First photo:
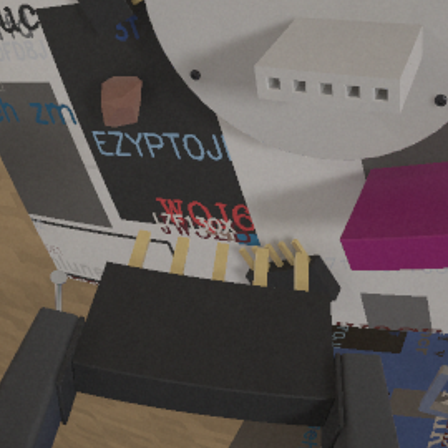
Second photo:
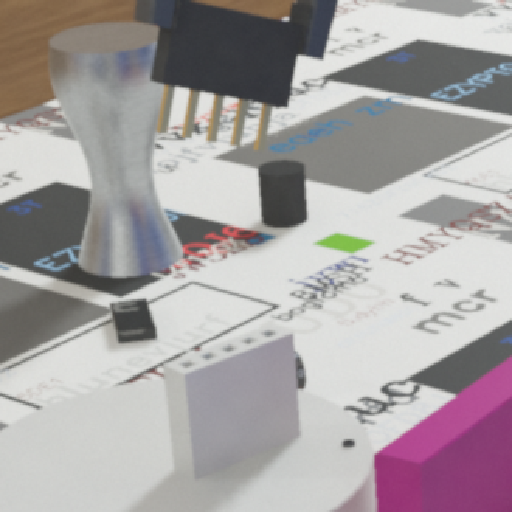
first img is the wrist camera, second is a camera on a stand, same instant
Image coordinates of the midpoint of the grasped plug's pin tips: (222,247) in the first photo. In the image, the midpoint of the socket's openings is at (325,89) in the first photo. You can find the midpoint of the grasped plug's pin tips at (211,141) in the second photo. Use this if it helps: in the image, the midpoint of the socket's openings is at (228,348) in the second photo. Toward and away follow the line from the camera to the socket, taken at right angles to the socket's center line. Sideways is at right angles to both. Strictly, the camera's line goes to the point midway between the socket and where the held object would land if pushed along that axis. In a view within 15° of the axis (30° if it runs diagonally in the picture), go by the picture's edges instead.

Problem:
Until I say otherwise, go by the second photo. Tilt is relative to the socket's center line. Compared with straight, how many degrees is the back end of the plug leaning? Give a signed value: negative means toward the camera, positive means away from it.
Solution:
+14°
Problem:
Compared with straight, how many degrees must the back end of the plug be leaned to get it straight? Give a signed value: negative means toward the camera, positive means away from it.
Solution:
-14°
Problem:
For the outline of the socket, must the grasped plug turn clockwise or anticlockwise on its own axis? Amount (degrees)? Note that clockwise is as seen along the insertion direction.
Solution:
Anticlockwise, 13 degrees
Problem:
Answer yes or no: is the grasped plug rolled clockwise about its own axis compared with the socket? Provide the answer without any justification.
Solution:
Yes
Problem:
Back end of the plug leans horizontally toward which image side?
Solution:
Right
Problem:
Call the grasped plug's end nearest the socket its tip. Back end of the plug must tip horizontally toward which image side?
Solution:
Left
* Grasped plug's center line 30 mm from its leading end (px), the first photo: (205,362)
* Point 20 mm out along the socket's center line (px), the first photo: (301,127)
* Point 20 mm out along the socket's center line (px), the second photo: (223,287)
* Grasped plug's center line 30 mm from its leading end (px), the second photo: (230,38)
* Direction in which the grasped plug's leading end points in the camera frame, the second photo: [-0.21, 0.95, 0.25]
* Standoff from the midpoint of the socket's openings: 66 mm
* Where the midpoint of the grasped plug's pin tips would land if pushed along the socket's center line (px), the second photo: (229,348)
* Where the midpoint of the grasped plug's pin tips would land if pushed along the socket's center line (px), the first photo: (325,90)
